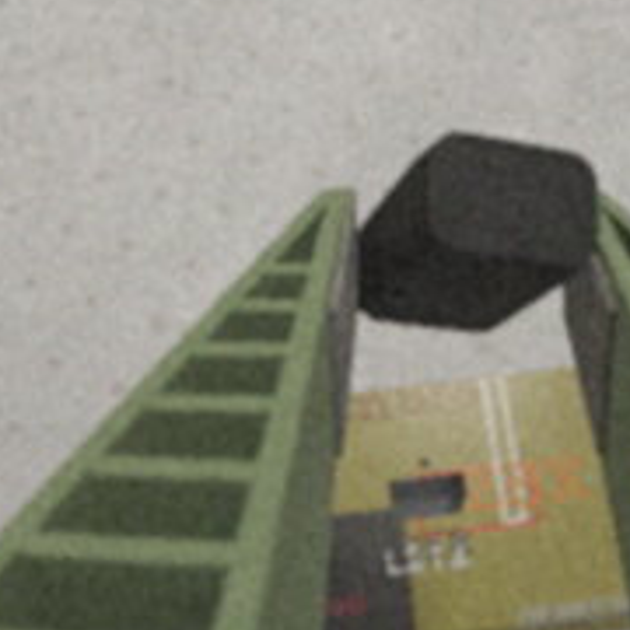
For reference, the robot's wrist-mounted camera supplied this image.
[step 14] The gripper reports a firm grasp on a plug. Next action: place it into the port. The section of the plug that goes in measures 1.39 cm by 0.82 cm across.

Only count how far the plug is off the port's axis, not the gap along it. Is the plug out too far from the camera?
No
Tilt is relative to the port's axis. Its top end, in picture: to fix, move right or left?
left
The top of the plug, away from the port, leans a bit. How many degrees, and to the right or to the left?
19° to the right
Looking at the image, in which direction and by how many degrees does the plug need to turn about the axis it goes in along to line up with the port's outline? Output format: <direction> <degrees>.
counterclockwise 6
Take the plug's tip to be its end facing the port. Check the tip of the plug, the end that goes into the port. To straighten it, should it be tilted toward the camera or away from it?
Toward the camera
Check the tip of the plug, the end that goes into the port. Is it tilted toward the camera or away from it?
Away from it
